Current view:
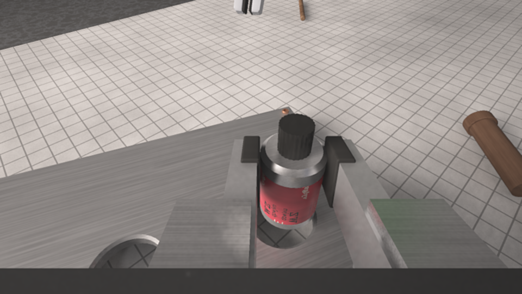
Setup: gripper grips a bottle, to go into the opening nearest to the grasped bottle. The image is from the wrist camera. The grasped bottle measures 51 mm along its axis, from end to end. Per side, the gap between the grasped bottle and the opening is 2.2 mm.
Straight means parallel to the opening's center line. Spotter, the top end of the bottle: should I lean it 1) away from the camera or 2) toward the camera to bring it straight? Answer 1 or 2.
2
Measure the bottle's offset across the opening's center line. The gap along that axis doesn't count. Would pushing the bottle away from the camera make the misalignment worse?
Yes
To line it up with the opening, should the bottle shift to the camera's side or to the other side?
the camera's side
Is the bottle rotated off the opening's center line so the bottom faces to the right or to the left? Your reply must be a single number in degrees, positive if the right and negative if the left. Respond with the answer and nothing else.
0
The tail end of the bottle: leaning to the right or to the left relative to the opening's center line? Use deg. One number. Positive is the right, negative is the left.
0
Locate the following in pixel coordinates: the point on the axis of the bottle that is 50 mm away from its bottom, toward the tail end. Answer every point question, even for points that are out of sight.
(296, 126)
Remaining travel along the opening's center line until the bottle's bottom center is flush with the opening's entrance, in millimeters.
2 mm
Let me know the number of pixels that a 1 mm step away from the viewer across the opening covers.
1.8
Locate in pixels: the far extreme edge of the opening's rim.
(285, 189)
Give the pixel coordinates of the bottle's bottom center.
(287, 207)
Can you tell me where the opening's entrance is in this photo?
(282, 215)
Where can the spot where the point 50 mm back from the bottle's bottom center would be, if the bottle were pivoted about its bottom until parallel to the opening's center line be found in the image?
(297, 130)
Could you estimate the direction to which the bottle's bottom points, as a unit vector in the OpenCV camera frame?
[0.00, 0.74, 0.67]
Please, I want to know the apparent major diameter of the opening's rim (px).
64 px
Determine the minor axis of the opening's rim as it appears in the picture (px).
56 px
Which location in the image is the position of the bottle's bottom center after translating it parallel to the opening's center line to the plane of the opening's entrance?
(286, 209)
